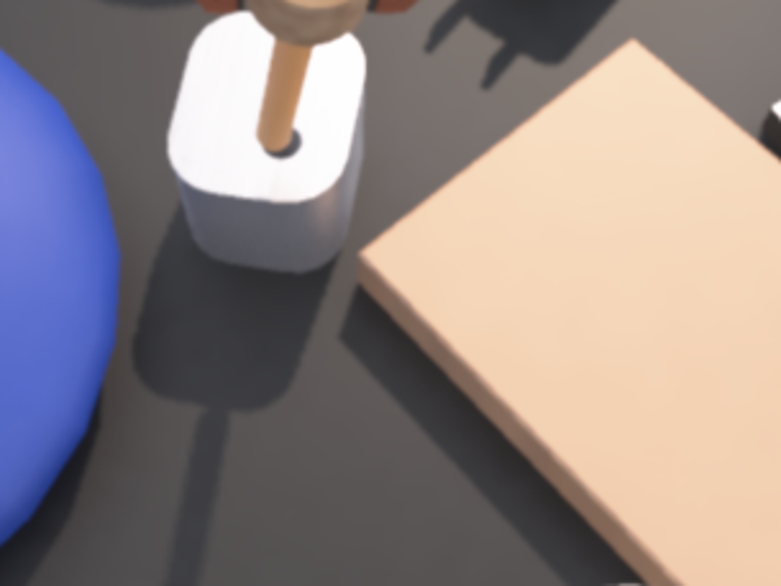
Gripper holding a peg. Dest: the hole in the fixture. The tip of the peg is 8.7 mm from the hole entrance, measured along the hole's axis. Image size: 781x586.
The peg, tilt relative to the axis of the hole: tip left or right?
Left

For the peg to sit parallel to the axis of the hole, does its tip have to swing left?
No

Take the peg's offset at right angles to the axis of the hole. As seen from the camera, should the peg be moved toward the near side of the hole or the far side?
far

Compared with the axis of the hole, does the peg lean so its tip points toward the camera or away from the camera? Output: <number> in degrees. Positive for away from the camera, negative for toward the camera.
+6
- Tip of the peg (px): [272, 134]
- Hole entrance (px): [281, 141]
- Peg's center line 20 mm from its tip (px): [288, 68]
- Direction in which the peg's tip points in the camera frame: [-0.05, 0.30, 0.95]
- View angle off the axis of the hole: 30 deg
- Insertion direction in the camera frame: [0.11, 0.38, 0.92]
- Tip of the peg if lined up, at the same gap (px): [278, 112]
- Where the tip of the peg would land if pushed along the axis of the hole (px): [276, 163]
